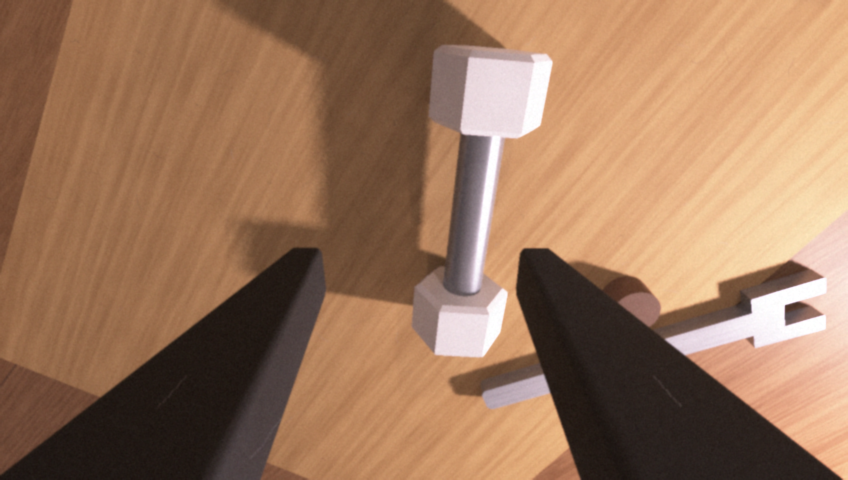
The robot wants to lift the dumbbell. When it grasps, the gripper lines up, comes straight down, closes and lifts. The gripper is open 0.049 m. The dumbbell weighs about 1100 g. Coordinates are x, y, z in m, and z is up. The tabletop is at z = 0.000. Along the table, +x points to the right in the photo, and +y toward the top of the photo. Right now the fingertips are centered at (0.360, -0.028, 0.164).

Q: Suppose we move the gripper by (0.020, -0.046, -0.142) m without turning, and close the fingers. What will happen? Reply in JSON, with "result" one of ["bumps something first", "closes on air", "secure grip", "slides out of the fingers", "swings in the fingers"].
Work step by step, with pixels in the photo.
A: Open fingertips: (413, 215) and (496, 216)
Their height above the table: 0.023 m
Way in: clear.
The fingers overlap it by 0.015 m from their tips.
Width at the pads: 0.024 m
Once gripped, the pads press on it head-on.
Weight: about 1100 g
Center of mass: (471, 212), 0.004 m horizontally from the middle of where it's gripped
The pads can hold that.
Answer: {"result": "secure grip"}

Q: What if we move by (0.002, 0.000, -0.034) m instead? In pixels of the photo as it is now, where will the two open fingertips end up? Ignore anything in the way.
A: (350, 216) and (501, 217)

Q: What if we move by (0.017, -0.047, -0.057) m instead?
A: (404, 297) and (521, 297)
